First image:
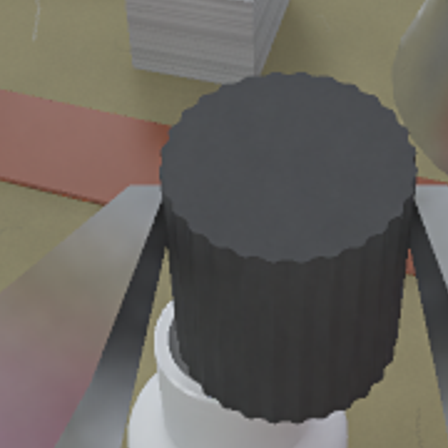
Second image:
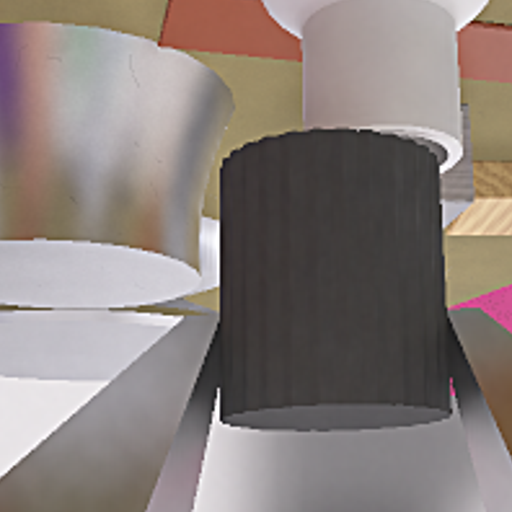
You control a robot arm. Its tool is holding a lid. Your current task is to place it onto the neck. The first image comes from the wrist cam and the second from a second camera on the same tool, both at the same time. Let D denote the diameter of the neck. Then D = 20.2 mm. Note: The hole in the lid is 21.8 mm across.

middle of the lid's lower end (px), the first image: (287, 330)
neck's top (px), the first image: (233, 336)
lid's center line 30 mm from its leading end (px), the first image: (288, 170)
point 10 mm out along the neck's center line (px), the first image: (230, 289)
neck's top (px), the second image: (383, 158)
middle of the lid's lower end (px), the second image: (330, 170)
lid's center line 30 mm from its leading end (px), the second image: (335, 405)
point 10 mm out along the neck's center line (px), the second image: (386, 234)
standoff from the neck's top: 1.3 mm
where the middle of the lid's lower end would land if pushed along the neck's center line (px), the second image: (329, 160)
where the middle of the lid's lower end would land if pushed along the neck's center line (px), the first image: (287, 335)
